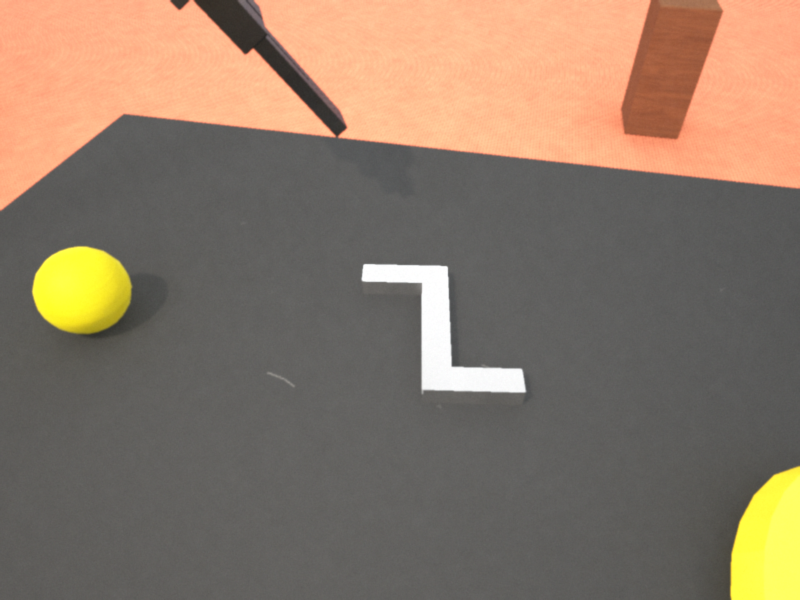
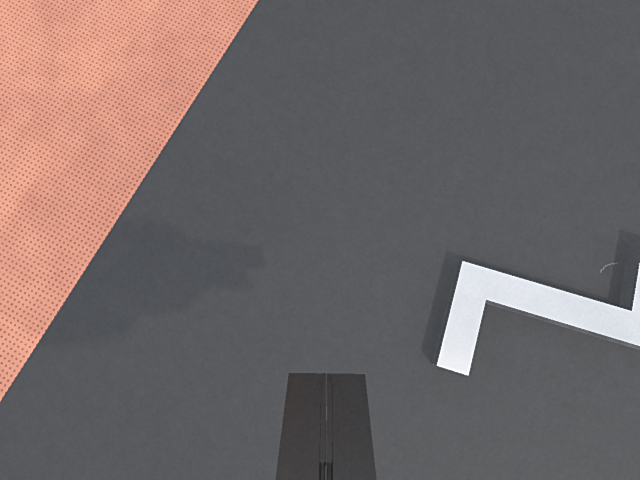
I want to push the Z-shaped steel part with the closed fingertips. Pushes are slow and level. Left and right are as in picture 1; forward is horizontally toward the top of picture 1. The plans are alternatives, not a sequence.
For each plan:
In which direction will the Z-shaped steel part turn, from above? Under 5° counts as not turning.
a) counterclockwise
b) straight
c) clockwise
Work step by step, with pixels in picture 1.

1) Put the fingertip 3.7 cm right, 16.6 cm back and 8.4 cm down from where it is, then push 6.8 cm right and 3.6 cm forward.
Center of mass: (435, 328)
Path: (393, 403) to (506, 355)
Looking along the push, its line passes 3.8 cm right of the center of mass.
Pushing on the right turns it counterclockwise.
Answer: a

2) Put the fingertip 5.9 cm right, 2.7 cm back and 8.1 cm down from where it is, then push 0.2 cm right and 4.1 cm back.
Center of mass: (435, 328)
Path: (425, 245) to (430, 282)
The line of the push goes through the center of mass.
That leaves almost no lever to turn it.
Answer: b

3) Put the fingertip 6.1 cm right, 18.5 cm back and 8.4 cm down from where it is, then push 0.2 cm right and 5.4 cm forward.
Center of mass: (435, 328)
Path: (437, 433) to (435, 357)
The line of the push goes through the center of mass.
That leaves almost no lever to turn it.
Answer: b

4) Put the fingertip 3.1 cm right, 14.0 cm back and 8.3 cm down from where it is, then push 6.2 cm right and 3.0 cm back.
Center of mass: (435, 328)
Path: (382, 366) to (494, 408)
Looking along the push, its line passes 4.2 cm right of the center of mass.
Pushing on the right turns it counterclockwise.
Answer: a

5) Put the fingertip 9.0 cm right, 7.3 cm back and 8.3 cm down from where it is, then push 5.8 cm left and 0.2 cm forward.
Center of mass: (435, 328)
Path: (472, 291) to (385, 289)
Looking along the push, its line passes 3.6 cm right of the center of mass.
Pushing on the right turns it counterclockwise.
Answer: a
